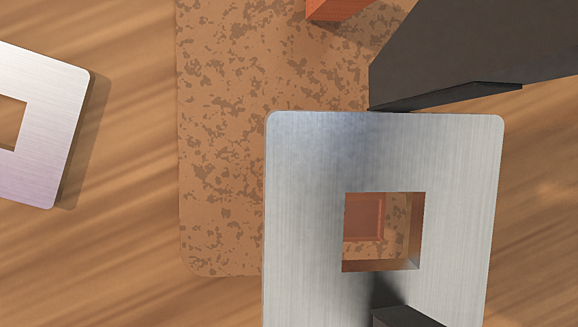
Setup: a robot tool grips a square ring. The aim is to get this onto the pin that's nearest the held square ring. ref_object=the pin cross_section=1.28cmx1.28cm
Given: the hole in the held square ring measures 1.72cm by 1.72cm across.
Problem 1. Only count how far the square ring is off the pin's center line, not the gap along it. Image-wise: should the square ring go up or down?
Down

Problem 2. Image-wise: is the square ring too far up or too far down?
Too far up

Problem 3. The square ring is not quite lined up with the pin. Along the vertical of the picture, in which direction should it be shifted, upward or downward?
Downward
